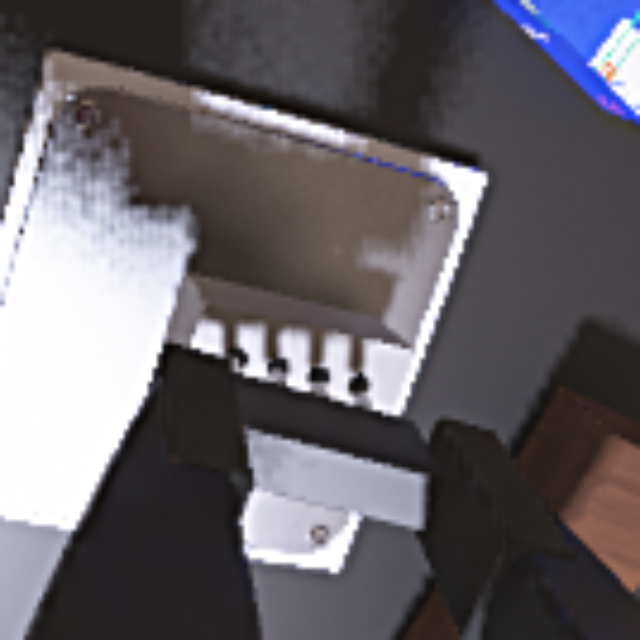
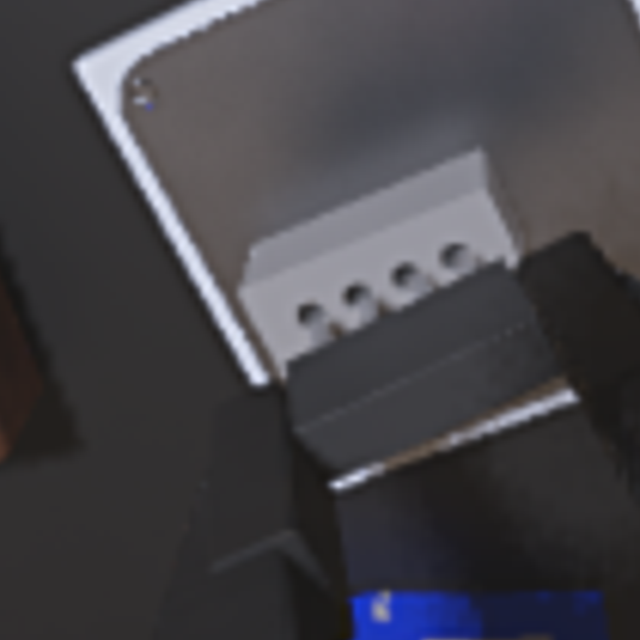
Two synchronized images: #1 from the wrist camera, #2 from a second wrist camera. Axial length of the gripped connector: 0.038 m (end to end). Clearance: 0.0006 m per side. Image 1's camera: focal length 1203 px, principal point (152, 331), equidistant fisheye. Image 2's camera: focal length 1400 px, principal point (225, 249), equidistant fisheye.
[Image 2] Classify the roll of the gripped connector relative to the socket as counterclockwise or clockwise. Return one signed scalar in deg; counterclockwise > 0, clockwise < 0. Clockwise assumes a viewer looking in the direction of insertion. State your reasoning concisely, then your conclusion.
Across its leading end, its midline runs from (311, 335) to (474, 255)
Matched to the socket, that would run from (311, 335) to (474, 255)
So it's rolled about 0°
Answer: 0

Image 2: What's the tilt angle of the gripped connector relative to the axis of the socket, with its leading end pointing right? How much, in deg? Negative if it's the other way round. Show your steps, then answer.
Leading end at (392, 295)
30 mm back along its center line: (421, 379)
If it were straight, that would be at (384, 398)
The difference has a component of 34.8 px right
At about 7.83 px/mm, that's 34.8 / 7.83 = 4.4 mm
Its back end leans asin(4.4 / 30) = 8° that way, so its leading end points left
Answer: -8

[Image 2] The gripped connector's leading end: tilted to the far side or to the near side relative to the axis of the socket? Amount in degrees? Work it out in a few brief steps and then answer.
Leading end at (392, 295)
30 mm back along its center line: (421, 379)
If it were straight, that would be at (384, 398)
The difference has a component of 20.5 px to the near side
At about 6.8 px/mm, that's 20.5 / 6.8 = 3.0 mm
Its back end leans asin(3.0 / 30) = 6° that way, so its leading end points to the far side
Answer: Far side, 6 degrees

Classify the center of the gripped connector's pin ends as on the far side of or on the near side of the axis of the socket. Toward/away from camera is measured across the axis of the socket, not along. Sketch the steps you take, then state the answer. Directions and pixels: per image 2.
Image 2: leading end at (392, 295), socket at (383, 288)
Image 1: leading end at (297, 383), socket at (299, 372)
Let g be the gap along the axis, d the offset away from image 2's camera, and s the offset to the right in image 2
s ≈ 1.5 mm
In image 2 it looks 0.9 mm out along the axis: 0.44 g + 0.9 d - 0.01 s = 0.9
In image 1 it looks 1.2 mm out along the axis: 0.48 g - 0.11 d - 0.87 s = 1.2
Solving: g = 4.9 mm, d = -1.4 mm
Answer: Near side

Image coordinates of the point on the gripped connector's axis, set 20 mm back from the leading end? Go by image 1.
(312, 429)

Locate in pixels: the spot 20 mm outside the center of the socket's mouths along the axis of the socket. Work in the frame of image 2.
(377, 351)

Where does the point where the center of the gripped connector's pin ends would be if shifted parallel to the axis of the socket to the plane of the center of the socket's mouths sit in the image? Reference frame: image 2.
(393, 281)

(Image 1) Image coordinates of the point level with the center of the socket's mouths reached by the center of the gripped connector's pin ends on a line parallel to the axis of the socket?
(289, 372)
